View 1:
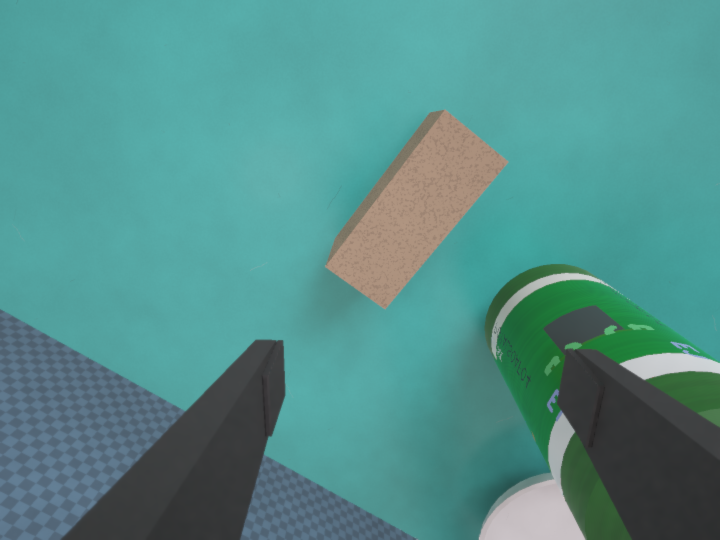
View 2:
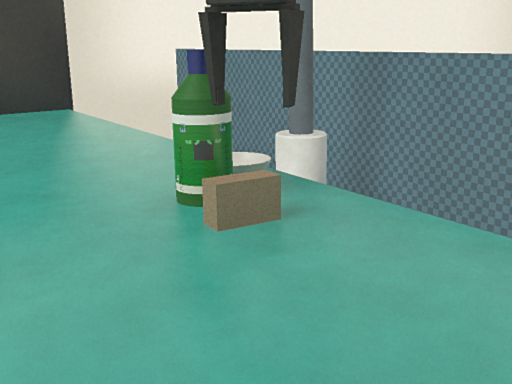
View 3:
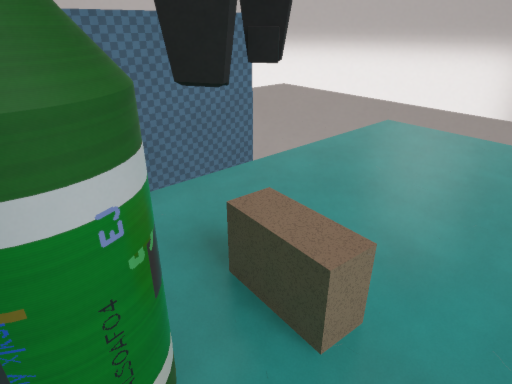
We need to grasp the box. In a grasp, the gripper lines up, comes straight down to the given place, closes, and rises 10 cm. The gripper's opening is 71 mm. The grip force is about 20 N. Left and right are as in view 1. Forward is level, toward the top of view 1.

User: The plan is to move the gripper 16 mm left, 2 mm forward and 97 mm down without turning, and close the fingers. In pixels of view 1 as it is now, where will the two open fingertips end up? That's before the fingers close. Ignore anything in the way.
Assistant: (289, 254) and (442, 258)

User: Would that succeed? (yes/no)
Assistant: yes

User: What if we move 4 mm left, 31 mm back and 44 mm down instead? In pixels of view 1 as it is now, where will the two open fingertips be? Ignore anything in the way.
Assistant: (300, 378) and (491, 384)

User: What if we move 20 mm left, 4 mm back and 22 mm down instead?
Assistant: (235, 341) and (465, 348)

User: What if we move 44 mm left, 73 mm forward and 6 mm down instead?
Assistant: (80, 63) and (395, 67)

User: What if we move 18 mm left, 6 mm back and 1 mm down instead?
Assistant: (218, 385) and (485, 394)
